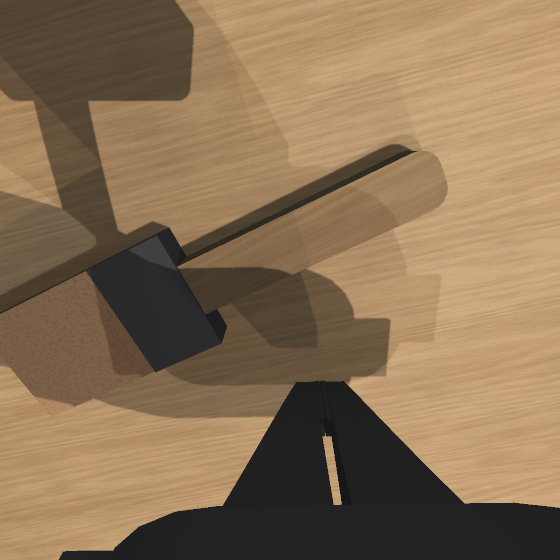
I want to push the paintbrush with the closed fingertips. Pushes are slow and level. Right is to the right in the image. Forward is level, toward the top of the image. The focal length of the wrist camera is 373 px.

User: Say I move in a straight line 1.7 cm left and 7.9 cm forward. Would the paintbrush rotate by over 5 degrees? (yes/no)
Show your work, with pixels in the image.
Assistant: The push goes from (319, 388) to (270, 157).
In the image, it goes mostly up.
The center of mass is at (181, 291).
The push's line passes right of the center of mass.
Pushing up, right of the center of mass, turns it counterclockwise.
Answer: yes

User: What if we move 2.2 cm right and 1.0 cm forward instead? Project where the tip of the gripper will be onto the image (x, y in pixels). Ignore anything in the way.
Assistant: (383, 366)
